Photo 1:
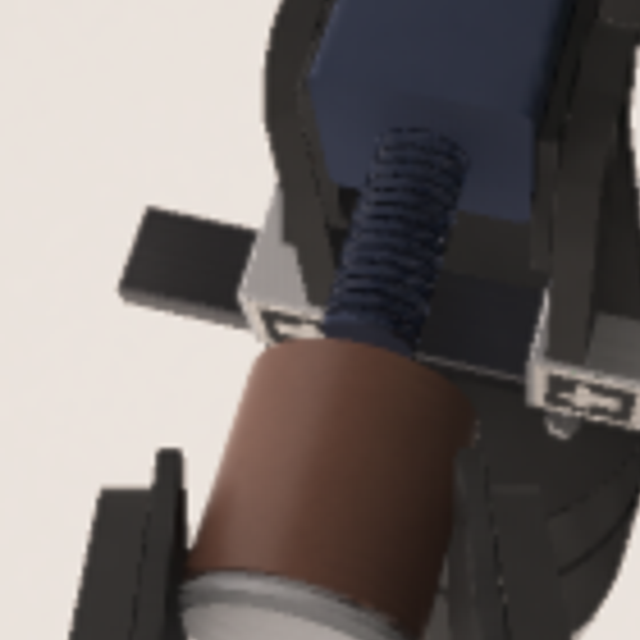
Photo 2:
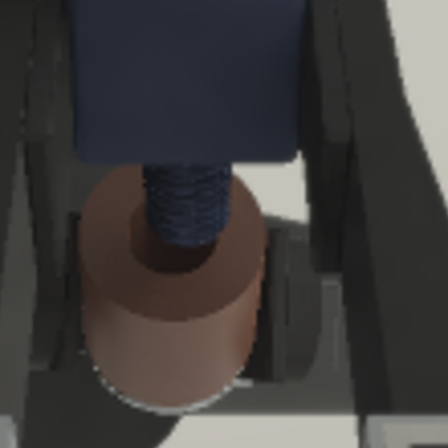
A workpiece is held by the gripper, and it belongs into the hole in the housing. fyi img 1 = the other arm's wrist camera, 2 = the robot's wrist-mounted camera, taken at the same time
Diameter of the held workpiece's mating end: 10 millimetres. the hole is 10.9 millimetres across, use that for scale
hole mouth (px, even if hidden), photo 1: [363, 401]
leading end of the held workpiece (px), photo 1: [367, 342]
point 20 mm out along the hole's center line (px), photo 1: [414, 228]
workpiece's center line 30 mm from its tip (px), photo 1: [445, 80]
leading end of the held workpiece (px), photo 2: [187, 212]
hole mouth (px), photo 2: [172, 232]
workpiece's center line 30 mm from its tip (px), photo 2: [186, 20]
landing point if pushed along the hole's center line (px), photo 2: [186, 244]
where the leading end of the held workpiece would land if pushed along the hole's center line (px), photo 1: [348, 405]
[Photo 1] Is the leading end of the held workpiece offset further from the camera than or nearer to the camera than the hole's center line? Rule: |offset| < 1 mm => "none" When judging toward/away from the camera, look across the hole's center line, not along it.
further
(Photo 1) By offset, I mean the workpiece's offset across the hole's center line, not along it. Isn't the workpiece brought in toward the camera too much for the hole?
No
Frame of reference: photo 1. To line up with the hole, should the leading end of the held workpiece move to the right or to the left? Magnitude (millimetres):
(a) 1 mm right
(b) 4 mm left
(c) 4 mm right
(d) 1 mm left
a
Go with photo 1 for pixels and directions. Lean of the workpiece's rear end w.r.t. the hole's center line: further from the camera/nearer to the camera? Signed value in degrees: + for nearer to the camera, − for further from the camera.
8
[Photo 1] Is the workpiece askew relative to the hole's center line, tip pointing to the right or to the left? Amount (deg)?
0°
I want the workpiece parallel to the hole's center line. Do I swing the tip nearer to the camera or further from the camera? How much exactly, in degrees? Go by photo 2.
further, 8°
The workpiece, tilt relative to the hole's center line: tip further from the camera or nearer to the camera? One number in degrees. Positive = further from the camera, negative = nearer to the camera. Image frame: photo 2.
-8
